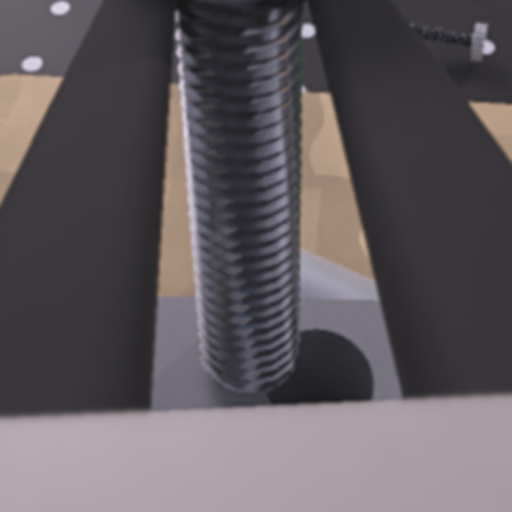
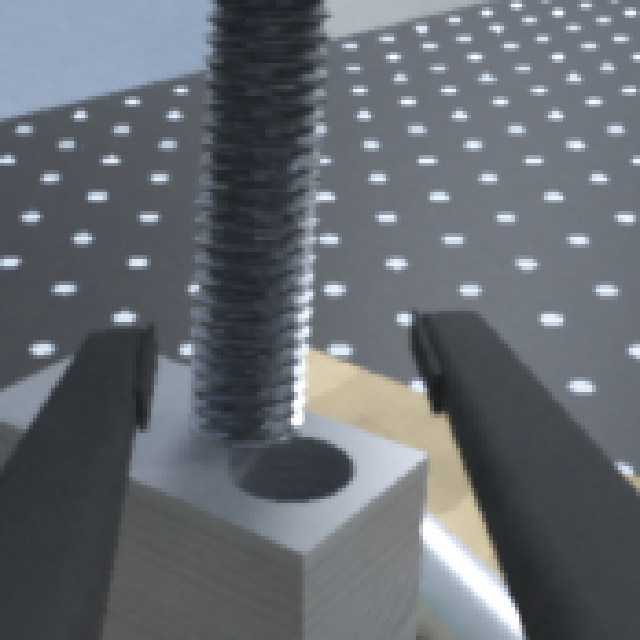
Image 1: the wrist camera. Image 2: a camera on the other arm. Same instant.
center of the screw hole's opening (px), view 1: (318, 379)
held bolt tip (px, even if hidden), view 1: (249, 352)
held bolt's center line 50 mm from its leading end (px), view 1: (243, 165)
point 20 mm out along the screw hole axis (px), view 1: (321, 320)
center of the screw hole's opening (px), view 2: (290, 467)
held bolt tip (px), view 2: (244, 426)
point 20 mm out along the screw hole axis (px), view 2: (291, 359)
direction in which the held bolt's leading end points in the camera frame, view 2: [-0.05, 0.92, 0.39]
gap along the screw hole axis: 1 mm
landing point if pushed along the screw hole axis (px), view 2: (244, 431)
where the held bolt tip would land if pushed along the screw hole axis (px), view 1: (249, 354)

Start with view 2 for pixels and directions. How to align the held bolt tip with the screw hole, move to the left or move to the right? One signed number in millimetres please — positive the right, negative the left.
+8

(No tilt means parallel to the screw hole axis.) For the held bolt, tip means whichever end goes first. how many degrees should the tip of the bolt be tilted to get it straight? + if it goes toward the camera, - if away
-4°

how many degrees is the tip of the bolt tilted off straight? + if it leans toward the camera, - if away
+4°

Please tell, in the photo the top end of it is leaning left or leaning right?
right

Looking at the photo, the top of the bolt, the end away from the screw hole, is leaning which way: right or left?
right

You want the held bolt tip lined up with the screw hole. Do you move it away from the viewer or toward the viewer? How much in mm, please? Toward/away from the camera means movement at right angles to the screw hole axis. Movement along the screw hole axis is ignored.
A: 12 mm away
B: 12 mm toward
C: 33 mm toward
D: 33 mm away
B

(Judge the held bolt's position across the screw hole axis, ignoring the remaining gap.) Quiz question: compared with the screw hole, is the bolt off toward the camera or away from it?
Away from it

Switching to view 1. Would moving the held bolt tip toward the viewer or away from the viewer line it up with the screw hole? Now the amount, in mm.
toward, 5 mm

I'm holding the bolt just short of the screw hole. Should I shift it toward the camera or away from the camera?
I should shift it toward the camera.
